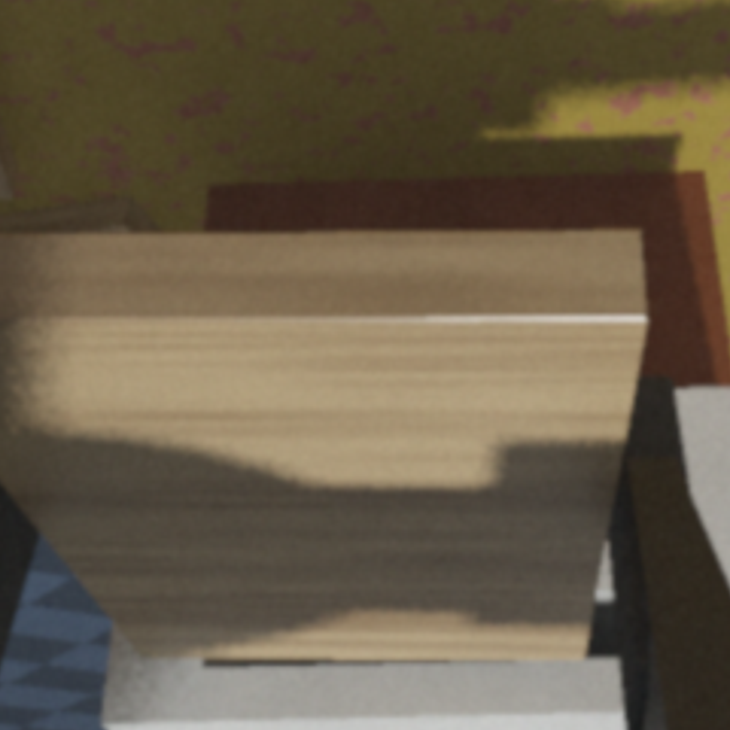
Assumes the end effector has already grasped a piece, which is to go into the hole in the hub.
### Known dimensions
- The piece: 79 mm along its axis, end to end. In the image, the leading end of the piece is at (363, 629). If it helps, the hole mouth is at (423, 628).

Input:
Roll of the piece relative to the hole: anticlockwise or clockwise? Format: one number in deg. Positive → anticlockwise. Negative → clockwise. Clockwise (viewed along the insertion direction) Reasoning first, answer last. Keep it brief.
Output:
Across its leading end, its midline runs from (146, 628) to (582, 630)
Matched to the hole, that would run from (145, 635) to (581, 624)
So it's rolled about 2° clockwise
Answer: -2
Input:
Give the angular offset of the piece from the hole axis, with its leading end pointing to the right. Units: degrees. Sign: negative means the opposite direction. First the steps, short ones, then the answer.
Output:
Leading end at (363, 629)
50 mm back along its center line: (311, 452)
If it were straight, that would be at (317, 452)
The difference has a component of 5.6 px to the left
At about 13.43 px/mm, that's 5.6 / 13.43 = 0.4 mm
Its tail end leans asin(0.4 / 50) = 0° that way
Answer: 0
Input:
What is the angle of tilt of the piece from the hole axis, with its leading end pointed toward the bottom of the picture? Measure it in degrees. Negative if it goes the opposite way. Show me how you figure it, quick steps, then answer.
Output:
Leading end at (363, 629)
50 mm back along its center line: (311, 452)
If it were straight, that would be at (317, 452)
The difference has a component of 0.3 px toward the bottom of the picture
At about 13.18 px/mm, that's 0.3 / 13.18 = 0.0 mm
Its tail end leans asin(0.0 / 50) = 0° that way
Answer: 0
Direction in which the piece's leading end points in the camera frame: [0.04, 0.60, 0.80]
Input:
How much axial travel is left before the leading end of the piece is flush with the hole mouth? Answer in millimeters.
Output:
Unclear when looking along the axis: about 0 to 13 mm. A side view would help.
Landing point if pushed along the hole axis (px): (364, 636)
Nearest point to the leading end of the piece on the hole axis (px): (423, 621)
